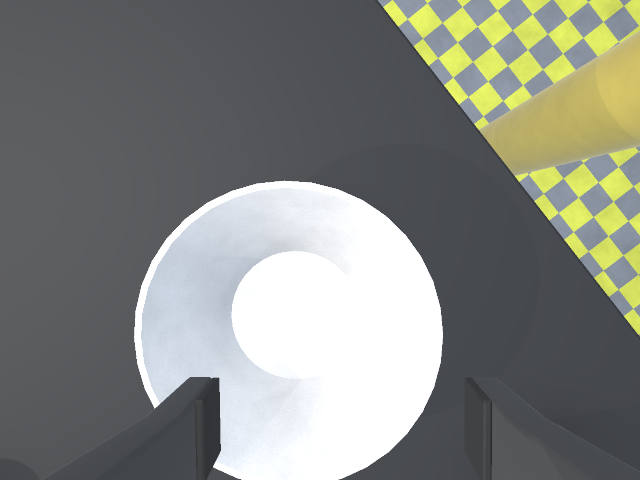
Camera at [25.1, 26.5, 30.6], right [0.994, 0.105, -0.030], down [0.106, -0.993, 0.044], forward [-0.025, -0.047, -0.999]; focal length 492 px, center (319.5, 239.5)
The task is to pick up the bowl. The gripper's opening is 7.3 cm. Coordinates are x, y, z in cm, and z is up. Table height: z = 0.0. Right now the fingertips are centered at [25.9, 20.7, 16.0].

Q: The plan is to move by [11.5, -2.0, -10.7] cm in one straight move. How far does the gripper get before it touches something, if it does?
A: All the way

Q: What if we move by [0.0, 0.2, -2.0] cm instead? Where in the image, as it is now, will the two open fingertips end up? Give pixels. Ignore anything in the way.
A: [234, 385] and [449, 385]

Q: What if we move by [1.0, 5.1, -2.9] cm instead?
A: [279, 245] and [486, 243]

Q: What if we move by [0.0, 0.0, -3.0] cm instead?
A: [239, 381] and [442, 381]

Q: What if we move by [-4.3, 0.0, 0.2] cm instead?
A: [79, 400] and [321, 400]
